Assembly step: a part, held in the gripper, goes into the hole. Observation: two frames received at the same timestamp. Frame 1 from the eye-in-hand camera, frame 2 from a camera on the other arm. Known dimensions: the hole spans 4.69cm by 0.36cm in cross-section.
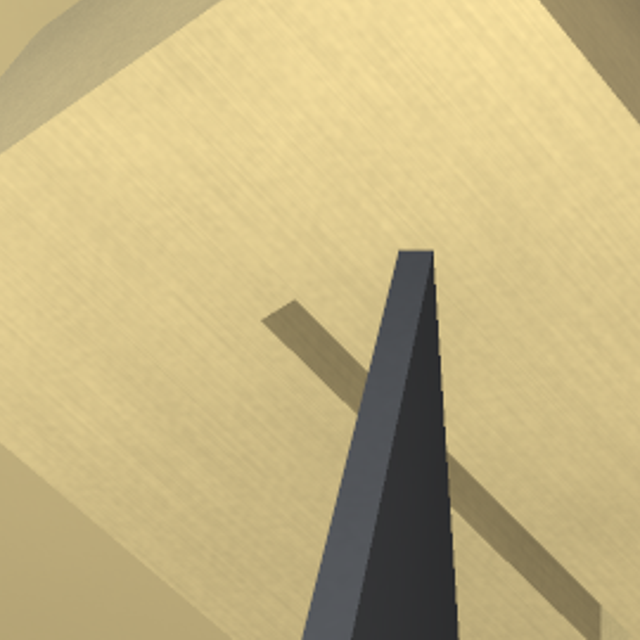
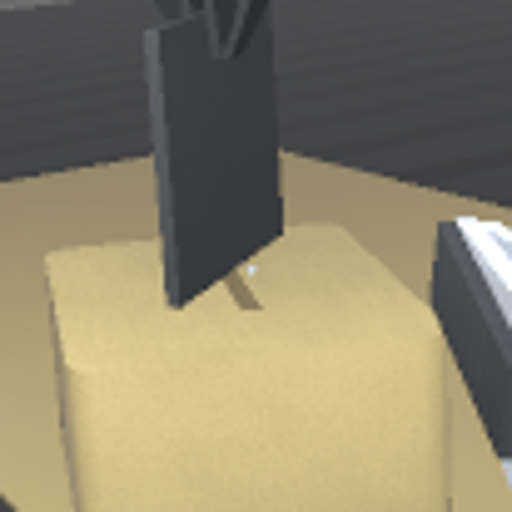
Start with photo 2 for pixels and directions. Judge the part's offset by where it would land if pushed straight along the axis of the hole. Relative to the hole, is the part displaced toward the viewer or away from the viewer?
Toward the viewer
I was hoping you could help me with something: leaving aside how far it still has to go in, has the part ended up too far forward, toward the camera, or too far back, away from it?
forward
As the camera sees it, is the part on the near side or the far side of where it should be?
the near side
